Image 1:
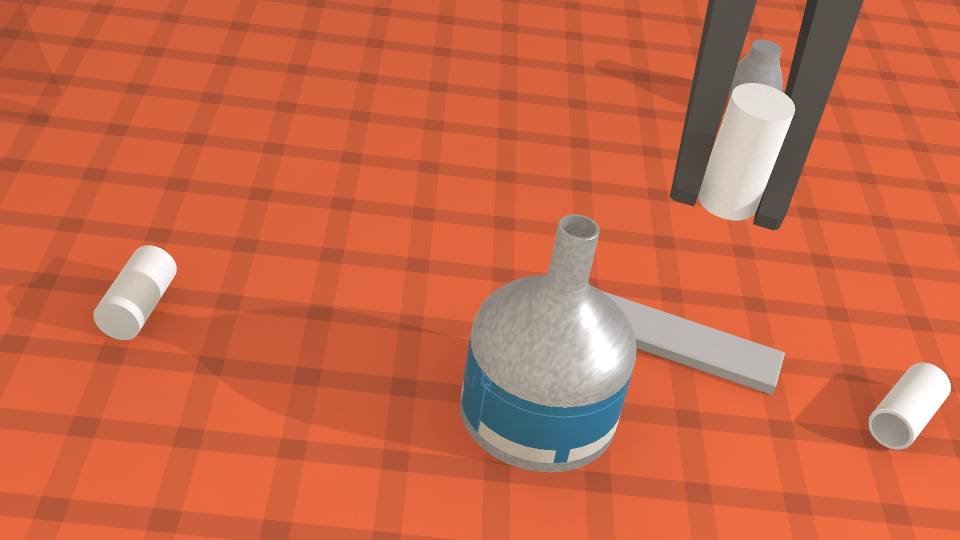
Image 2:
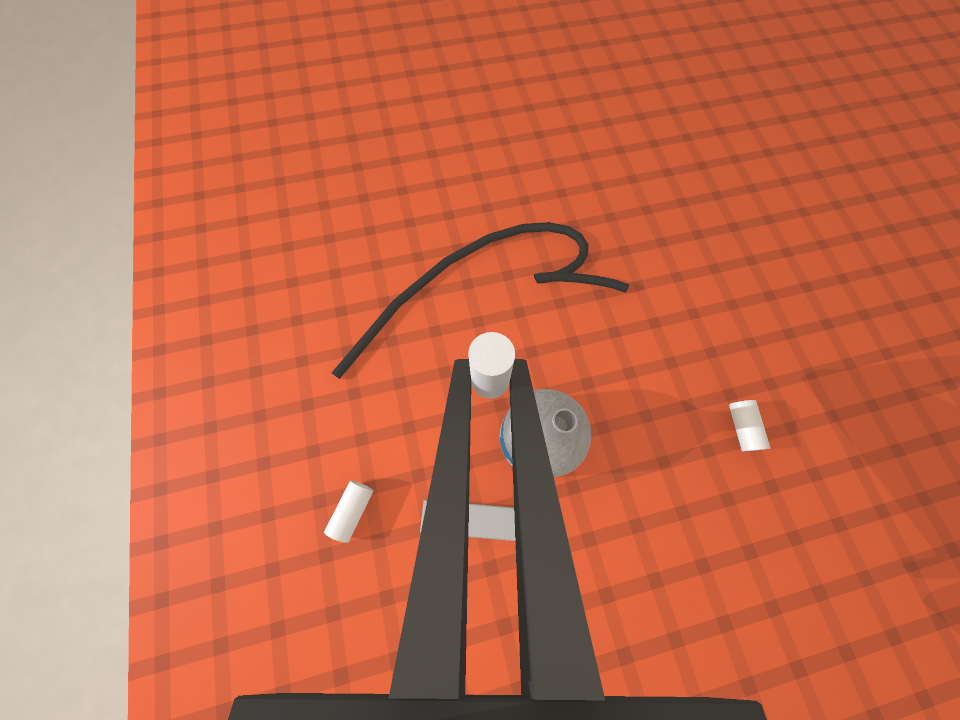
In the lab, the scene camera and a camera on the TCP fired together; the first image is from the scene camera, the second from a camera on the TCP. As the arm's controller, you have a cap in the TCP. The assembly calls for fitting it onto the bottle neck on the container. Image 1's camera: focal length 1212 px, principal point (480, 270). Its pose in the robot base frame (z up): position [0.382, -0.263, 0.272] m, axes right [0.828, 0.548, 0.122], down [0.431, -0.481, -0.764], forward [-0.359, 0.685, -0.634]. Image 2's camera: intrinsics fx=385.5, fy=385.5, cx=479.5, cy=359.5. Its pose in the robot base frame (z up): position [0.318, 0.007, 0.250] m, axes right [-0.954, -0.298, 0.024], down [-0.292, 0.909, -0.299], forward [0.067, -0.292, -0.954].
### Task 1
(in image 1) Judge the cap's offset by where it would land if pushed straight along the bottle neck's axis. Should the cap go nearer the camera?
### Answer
No
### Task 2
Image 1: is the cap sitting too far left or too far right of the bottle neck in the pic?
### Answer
too far right
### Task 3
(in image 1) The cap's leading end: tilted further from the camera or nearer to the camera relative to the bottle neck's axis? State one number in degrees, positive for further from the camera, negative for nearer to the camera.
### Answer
+2
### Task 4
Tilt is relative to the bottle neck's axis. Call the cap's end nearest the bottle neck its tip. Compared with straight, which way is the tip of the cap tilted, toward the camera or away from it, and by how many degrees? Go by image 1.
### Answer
Away from the camera, 2°
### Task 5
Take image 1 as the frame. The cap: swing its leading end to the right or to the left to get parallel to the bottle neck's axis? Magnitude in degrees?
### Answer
Right, 2°
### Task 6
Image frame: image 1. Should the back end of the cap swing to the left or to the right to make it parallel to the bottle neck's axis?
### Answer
Left
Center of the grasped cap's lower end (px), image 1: (726, 201)
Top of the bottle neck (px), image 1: (579, 226)
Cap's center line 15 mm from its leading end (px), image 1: (745, 150)
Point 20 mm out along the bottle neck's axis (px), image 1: (593, 163)
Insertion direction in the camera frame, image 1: [-0.12, 0.76, 0.63]
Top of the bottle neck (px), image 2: (565, 420)
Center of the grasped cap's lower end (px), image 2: (490, 380)
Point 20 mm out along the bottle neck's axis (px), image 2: (577, 412)
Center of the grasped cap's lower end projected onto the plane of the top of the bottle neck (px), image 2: (487, 395)
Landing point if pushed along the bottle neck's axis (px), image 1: (700, 286)
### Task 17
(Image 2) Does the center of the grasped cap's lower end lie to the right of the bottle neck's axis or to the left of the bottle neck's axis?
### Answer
Left
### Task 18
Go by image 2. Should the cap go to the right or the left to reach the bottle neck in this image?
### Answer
The right
